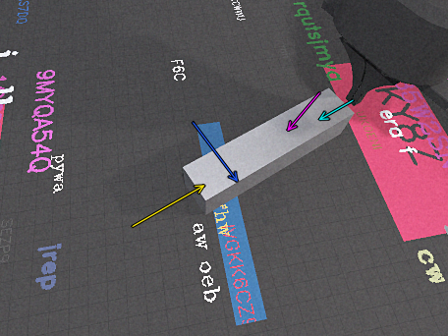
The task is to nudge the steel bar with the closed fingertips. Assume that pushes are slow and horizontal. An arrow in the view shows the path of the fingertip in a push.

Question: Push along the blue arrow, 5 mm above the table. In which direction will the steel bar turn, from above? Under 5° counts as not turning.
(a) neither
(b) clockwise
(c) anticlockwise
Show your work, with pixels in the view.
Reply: The push goes from [193, 122] to [236, 180].
In the view, it goes mostly down.
The center of mass is at [270, 148]. Projected to the push's height, it's at [268, 154].
The push's line passes left of the center of mass.
Pushing down, left of the center of mass, turns it counterclockwise.
Answer: c
